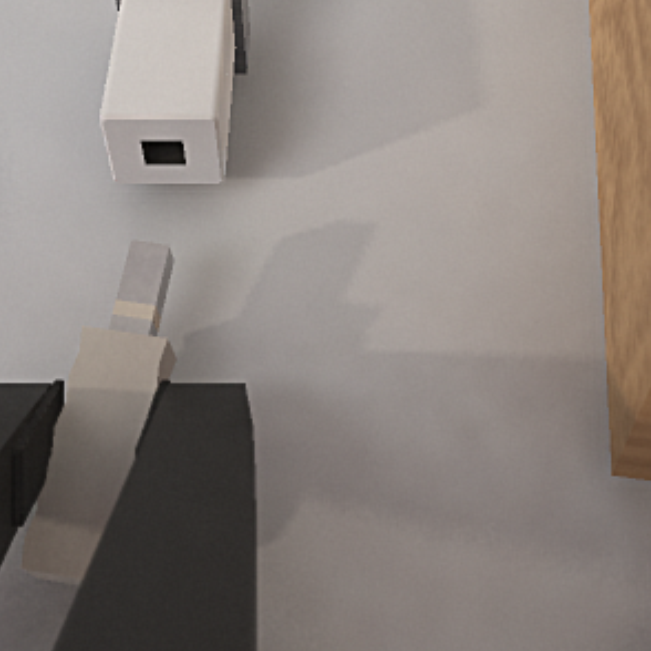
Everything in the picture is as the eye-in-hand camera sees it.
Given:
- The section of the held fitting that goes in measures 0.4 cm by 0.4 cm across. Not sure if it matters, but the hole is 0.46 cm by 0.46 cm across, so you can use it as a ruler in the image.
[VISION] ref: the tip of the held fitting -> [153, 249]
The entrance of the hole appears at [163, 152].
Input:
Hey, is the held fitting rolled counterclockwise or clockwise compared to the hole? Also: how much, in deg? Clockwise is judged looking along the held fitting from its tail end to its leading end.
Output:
0°
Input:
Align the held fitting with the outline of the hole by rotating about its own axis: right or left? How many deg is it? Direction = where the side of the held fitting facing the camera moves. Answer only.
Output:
0°
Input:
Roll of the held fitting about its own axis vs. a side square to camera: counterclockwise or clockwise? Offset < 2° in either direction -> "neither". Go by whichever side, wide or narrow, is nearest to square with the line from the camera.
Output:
Counterclockwise
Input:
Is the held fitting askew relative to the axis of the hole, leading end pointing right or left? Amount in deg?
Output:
6° right
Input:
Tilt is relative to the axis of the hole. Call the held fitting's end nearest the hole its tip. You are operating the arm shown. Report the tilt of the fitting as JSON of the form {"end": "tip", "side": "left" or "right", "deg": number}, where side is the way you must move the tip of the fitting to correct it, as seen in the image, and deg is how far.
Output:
{"end": "tip", "side": "left", "deg": 6}
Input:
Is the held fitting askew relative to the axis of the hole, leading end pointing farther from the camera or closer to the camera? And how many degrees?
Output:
12° closer
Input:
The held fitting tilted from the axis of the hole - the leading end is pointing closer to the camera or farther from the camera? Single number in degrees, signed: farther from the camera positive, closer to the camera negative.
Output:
-12
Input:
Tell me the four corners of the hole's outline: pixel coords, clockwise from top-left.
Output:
[140, 140], [182, 140], [186, 164], [145, 164]
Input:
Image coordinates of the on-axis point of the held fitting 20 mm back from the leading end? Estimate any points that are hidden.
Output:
[102, 457]
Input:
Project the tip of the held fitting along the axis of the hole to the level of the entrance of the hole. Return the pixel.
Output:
[164, 158]
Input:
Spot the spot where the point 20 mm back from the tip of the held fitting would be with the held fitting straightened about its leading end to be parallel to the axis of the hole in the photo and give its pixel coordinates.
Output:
[128, 447]
